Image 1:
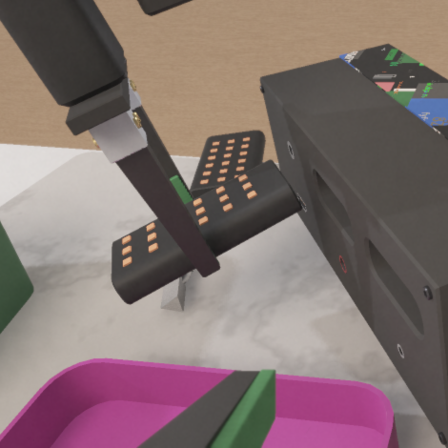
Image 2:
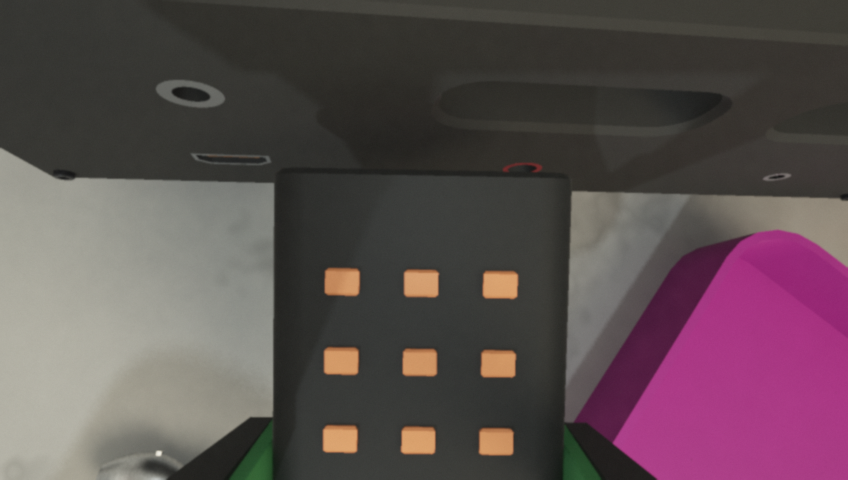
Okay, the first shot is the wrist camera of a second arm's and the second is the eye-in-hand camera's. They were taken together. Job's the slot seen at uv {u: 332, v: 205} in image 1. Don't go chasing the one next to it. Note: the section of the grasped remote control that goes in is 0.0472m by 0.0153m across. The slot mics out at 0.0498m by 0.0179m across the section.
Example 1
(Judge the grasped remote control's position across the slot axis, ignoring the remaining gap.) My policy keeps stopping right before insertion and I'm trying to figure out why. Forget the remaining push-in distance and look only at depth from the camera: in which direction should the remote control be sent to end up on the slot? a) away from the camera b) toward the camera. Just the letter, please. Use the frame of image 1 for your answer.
b

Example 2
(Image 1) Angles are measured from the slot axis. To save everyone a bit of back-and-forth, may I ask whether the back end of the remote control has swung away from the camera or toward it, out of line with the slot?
Away

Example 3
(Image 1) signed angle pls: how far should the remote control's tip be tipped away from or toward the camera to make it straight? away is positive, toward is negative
+7°

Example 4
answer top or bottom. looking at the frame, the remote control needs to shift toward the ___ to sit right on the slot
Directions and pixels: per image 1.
bottom

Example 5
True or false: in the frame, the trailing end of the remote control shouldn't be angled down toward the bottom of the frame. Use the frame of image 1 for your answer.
True
